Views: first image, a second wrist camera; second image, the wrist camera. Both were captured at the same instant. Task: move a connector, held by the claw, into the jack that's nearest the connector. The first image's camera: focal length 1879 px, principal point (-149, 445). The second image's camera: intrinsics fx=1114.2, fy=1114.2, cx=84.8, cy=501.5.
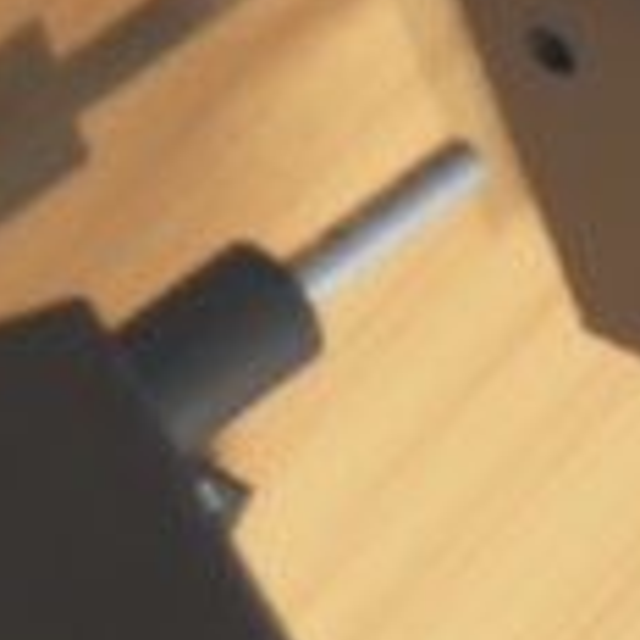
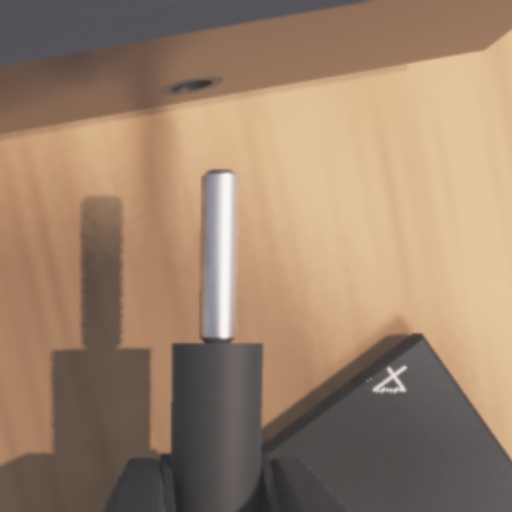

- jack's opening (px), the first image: (549, 50)
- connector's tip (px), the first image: (469, 156)
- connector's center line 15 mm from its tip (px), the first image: (307, 276)
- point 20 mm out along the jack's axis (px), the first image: (348, 244)
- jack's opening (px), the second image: (191, 85)
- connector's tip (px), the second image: (220, 170)
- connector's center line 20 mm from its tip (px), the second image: (217, 361)
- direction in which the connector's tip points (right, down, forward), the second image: [0.00, -0.99, -0.14]
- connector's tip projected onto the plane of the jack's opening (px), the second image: (207, 82)
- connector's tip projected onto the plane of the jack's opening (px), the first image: (559, 68)
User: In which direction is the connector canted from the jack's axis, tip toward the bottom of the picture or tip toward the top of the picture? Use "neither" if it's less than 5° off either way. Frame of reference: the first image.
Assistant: down
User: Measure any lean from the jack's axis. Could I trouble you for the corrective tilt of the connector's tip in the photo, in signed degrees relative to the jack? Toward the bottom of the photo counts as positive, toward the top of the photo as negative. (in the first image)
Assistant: -6.8°
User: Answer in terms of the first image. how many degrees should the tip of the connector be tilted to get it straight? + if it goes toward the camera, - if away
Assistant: +6.6°
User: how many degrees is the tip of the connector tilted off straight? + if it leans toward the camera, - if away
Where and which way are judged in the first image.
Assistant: -6.6°
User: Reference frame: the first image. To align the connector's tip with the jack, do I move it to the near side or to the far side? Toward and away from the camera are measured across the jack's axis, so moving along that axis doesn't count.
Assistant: near side
